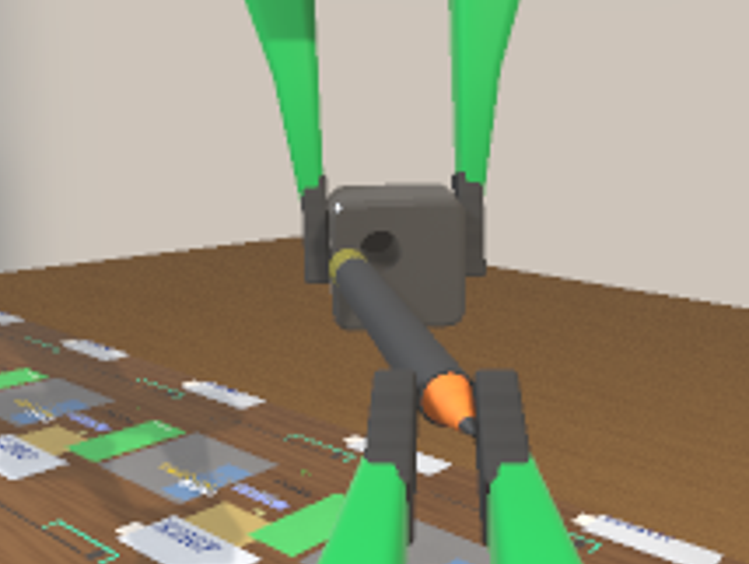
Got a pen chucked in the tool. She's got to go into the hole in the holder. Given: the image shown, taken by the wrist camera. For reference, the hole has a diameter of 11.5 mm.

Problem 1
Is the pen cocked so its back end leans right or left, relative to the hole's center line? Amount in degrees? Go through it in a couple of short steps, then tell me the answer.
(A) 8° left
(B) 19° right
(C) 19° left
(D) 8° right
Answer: Leading end at (347, 267)
50 mm back along its center line: (390, 323)
If it were straight, that would be at (356, 326)
The difference has a component of 33.9 px right
At about 4.63 px/mm, that's 33.9 / 4.63 = 7.3 mm
Its back end leans asin(7.3 / 50) = 8° that way, so its leading end points left
Final answer: D
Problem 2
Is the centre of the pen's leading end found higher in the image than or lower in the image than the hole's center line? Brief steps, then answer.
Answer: Leading end at (347, 267), hole at (380, 251)
Gap along the axis ≈ 0.8 mm
Pushed straight in, it lands at (347, 266)
Its miss has a component of 13.6 px down in the image
Scale that way ≈ 3.6 px/mm
Offset = 13.6 / 3.6 = 3.8 mm
Final answer: lower
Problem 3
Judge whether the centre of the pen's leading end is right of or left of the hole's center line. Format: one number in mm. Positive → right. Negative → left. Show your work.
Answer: Leading end at (347, 267), hole at (380, 251)
Gap along the axis ≈ 0.8 mm
Pushed straight in, it lands at (347, 266)
Its miss has a component of 33.4 px left
Scale that way ≈ 3.7 px/mm
Offset = 33.4 / 3.7 = 9.0 mm
Final answer: -9.0
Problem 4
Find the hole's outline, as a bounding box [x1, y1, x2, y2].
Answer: [359, 231, 401, 272]
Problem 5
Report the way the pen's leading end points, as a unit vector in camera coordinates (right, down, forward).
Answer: [-0.26, -0.28, 0.92]
